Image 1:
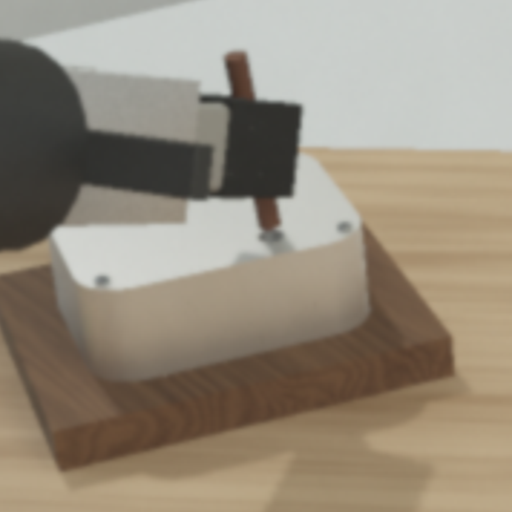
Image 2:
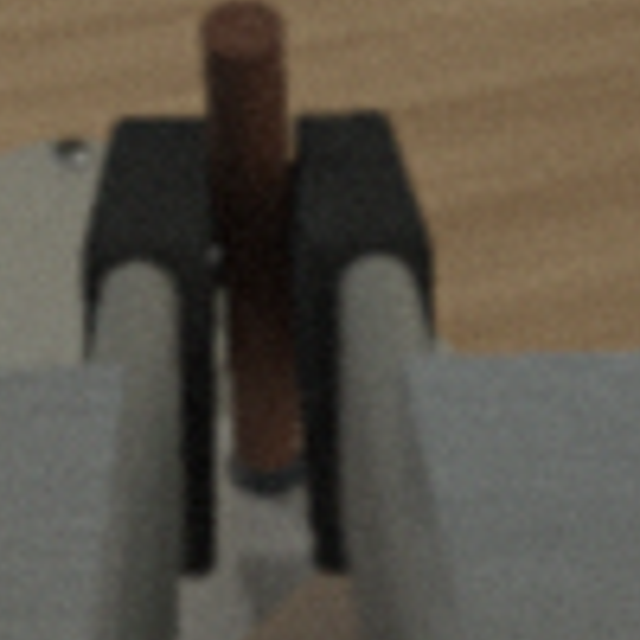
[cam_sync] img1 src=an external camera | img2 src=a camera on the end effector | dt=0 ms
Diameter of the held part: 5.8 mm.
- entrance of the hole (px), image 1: x=271, y=236
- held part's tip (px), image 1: x=270, y=225
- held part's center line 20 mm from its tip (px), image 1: x=255, y=152
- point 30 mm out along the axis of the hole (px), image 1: x=258, y=122
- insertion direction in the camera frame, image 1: [0.05, 0.90, 0.43]
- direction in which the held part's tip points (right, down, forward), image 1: [0.12, 0.87, 0.47]
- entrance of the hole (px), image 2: x=265, y=466
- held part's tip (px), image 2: x=265, y=442
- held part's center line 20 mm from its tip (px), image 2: x=256, y=281
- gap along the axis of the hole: 0.3 cm
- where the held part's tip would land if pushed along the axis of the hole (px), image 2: x=264, y=465
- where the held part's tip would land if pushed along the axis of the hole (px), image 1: x=271, y=235
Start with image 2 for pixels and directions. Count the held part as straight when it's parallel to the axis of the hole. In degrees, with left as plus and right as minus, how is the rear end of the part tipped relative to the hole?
+3°
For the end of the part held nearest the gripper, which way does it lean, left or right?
left
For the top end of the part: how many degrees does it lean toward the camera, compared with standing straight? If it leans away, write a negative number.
+4°
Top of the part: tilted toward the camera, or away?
Toward
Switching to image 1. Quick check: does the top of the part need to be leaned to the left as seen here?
No.
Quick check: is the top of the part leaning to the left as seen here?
Yes.
